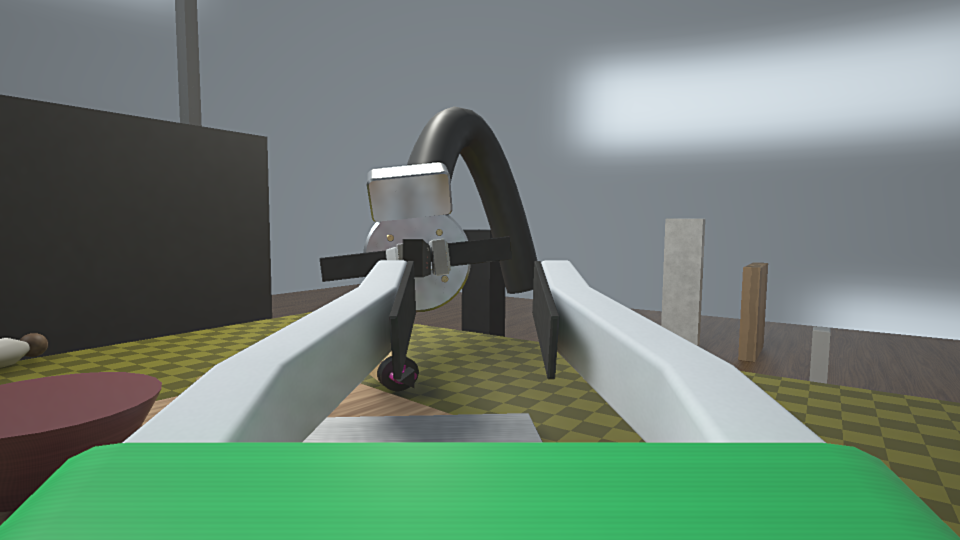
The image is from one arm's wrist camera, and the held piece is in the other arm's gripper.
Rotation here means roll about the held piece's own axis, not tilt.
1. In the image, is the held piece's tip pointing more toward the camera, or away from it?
toward
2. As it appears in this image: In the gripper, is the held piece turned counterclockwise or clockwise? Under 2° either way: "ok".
clockwise
